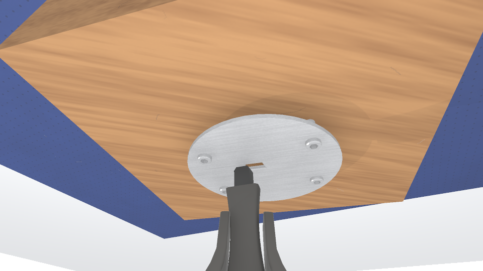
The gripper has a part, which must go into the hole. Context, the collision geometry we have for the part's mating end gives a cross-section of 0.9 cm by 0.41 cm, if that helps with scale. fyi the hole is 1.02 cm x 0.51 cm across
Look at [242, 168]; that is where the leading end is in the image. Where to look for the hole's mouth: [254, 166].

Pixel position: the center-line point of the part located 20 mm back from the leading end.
[243, 207]

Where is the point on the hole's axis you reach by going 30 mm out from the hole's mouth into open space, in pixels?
[255, 228]

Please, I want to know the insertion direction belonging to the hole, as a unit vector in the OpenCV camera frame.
[0.02, -0.78, 0.63]

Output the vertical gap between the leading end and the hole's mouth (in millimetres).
2.4

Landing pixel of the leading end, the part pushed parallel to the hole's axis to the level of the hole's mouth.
[242, 163]

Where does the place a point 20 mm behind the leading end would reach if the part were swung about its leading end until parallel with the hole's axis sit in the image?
[241, 208]

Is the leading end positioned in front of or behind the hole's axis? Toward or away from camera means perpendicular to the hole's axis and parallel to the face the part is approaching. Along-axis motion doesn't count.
in front

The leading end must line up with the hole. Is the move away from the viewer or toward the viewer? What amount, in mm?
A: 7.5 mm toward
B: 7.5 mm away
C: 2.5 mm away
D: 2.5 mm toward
C

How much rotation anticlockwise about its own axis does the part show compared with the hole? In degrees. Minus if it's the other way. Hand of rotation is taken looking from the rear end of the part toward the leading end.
-1

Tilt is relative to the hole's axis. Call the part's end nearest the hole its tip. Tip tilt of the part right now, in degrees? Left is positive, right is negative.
+3°

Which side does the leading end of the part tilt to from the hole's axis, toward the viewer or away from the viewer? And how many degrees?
1° away

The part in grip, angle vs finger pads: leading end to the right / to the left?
left
